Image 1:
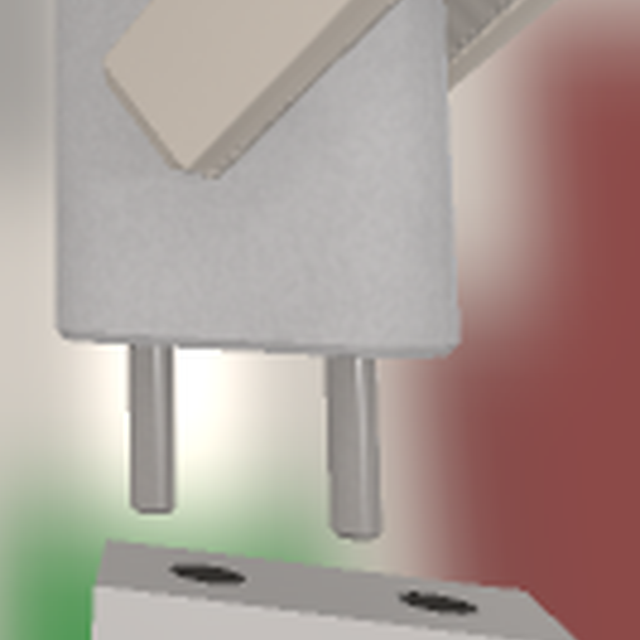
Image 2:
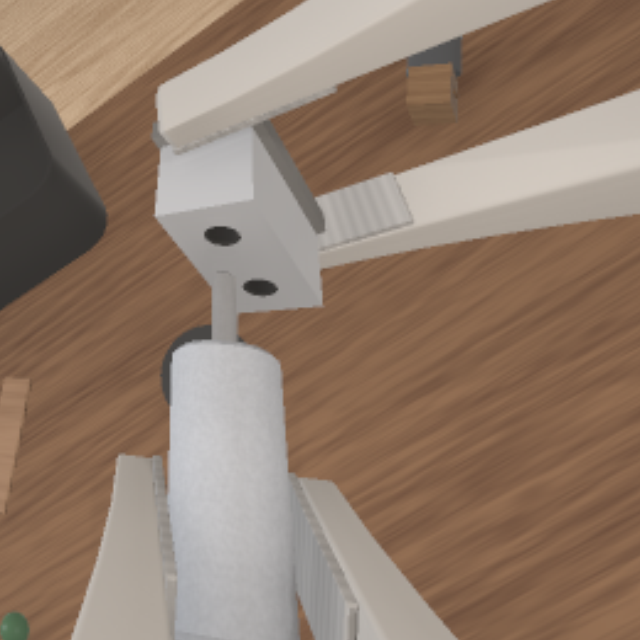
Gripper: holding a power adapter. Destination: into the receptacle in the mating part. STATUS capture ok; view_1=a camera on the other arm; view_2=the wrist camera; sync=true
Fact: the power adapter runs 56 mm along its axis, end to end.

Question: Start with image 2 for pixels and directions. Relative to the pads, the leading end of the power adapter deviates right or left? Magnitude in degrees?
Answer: right, 2°
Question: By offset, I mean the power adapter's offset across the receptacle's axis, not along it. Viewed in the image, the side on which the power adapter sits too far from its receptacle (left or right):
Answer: Left
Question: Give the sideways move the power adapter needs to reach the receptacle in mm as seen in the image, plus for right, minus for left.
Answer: +3 mm
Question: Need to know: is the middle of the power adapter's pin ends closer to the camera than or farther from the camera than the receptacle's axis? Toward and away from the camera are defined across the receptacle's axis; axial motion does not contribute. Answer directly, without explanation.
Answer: farther
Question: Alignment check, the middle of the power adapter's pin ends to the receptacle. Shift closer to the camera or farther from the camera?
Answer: closer
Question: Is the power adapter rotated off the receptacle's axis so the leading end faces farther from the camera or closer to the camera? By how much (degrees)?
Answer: closer, 4°
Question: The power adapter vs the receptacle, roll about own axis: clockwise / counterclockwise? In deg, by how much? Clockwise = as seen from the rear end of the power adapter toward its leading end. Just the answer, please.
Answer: clockwise, 22°
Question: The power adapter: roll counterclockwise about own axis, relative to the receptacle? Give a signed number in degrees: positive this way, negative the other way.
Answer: -22
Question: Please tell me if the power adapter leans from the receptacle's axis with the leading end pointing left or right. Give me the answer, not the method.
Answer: left
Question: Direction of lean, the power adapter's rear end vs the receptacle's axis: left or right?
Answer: right
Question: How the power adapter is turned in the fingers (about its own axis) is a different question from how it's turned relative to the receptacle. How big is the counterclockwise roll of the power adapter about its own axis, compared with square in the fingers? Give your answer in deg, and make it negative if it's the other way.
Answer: 8
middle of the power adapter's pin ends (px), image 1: [250, 522]
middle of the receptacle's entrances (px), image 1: [320, 588]
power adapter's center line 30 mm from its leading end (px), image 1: [243, 186]
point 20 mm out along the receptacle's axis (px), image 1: [329, 346]
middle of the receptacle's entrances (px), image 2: [241, 262]
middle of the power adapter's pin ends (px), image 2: [223, 297]
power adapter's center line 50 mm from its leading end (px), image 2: [229, 608]
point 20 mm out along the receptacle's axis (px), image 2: [242, 365]
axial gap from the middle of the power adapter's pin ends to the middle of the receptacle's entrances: 4 mm
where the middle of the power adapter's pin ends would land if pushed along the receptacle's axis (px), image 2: [223, 281]
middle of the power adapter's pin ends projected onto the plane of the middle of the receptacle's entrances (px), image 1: [248, 564]
